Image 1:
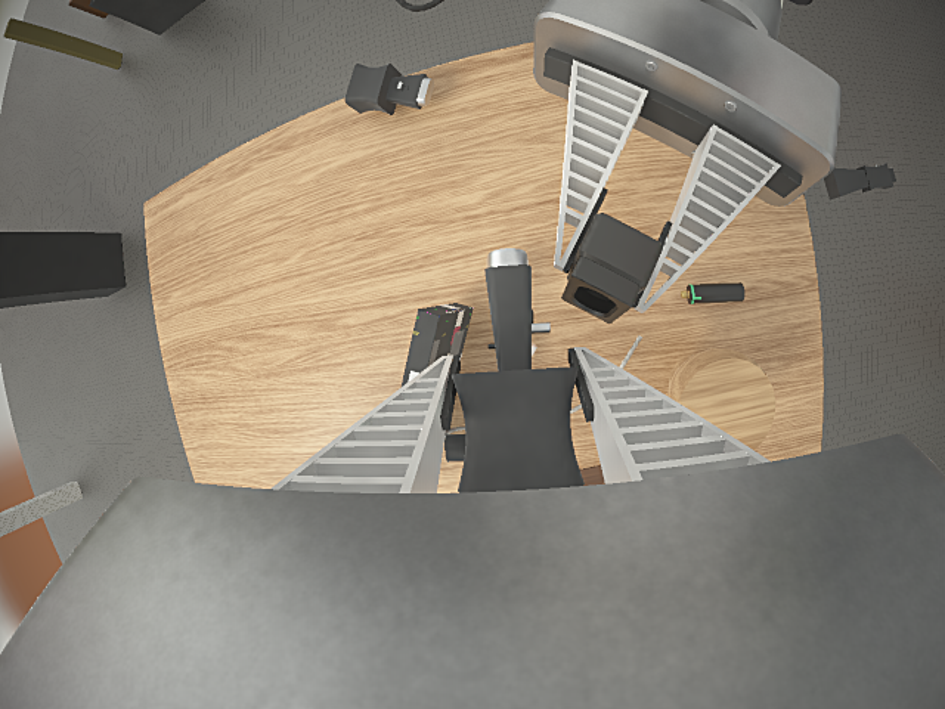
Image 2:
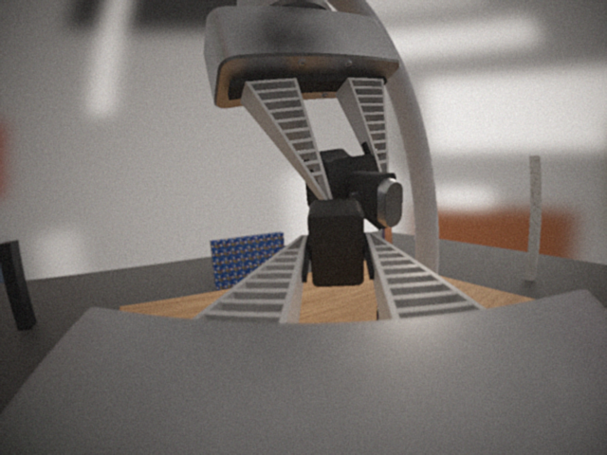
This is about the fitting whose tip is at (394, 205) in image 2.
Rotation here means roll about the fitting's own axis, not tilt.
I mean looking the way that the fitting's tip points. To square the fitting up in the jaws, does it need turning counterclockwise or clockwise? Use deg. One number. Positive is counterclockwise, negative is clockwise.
0.0
